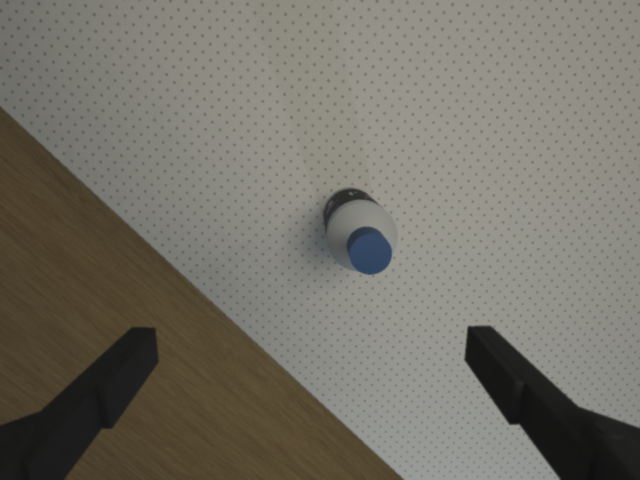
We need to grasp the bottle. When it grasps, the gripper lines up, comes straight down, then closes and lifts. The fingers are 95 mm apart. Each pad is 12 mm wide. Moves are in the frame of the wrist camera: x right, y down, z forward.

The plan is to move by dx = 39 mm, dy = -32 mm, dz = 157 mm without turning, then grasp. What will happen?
It's held firmly, and lifts cleanly.

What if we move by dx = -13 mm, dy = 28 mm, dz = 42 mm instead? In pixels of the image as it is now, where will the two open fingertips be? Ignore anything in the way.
[167, 385] and [396, 383]

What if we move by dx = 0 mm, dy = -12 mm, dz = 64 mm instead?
[213, 283] and [415, 282]

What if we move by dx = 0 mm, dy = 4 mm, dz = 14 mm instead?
[174, 345] and [450, 344]

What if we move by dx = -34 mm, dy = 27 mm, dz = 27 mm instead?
[96, 398] and [349, 395]

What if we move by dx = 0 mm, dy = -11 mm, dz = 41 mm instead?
[198, 291] and [429, 290]

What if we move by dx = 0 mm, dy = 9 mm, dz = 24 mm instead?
[184, 351] and [441, 350]

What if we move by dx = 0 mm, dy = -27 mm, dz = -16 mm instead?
[134, 260] and [486, 259]
